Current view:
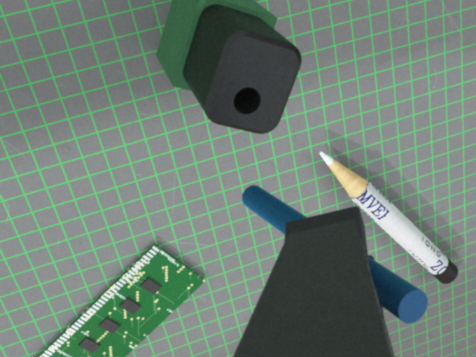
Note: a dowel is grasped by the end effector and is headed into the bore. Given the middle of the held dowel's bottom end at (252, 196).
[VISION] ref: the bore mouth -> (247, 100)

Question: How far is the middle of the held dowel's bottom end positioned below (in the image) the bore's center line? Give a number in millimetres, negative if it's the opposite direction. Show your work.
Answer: Tip at (252, 196), bore at (247, 100)
Gap along the axis ≈ 22.9 mm
Pushed straight in, it lands at (233, 163)
Its miss has a component of 60.2 px toward the bottom of the picture
Scale that way ≈ 2.93 px/mm
Offset = 60.2 / 2.93 = 20.5 mm
Final answer: 20.5
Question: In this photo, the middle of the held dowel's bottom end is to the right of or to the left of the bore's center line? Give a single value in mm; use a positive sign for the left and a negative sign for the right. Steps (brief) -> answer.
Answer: Tip at (252, 196), bore at (247, 100)
Gap along the axis ≈ 22.9 mm
Pushed straight in, it lands at (233, 163)
Its miss has a component of 16.3 px to the left
Scale that way ≈ 3.11 px/mm
Offset = 16.3 / 3.11 = 5.2 mm
Final answer: 5.2
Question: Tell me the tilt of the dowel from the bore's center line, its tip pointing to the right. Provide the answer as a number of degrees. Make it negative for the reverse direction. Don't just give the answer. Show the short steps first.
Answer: Tip at (252, 196)
50 mm back along its center line: (343, 258)
If it were straight, that would be at (315, 300)
The difference has a component of 29.7 px to the right
At about 4.24 px/mm, that's 29.7 / 4.24 = 7.0 mm
Its back end leans asin(7.0 / 50) = 8° that way, so its tip points to the left
Final answer: -8
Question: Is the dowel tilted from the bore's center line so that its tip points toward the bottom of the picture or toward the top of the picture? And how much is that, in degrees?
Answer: Down, 10°
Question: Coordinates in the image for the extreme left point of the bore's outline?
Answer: (233, 102)
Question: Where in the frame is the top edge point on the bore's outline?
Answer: (246, 87)
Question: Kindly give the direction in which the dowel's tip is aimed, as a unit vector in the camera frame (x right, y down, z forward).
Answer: [-0.44, -0.25, 0.86]
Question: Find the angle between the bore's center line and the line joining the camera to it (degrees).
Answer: 26°
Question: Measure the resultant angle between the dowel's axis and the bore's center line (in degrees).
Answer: 13°
